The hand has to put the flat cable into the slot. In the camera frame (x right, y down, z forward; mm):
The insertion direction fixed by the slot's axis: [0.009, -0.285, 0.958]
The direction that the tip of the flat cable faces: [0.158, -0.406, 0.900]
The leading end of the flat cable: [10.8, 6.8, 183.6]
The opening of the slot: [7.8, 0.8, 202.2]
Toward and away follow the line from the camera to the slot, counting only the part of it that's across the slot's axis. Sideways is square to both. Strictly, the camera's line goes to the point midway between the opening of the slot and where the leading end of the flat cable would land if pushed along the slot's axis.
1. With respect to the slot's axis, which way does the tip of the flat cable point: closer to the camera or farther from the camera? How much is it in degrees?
closer, 7°
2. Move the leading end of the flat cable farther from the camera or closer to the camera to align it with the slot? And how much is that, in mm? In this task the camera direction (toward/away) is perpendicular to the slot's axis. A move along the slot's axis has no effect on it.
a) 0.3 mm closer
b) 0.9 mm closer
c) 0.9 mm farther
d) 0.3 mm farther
b
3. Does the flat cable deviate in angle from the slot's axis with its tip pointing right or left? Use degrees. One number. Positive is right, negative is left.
10
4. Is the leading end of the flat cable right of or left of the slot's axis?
right
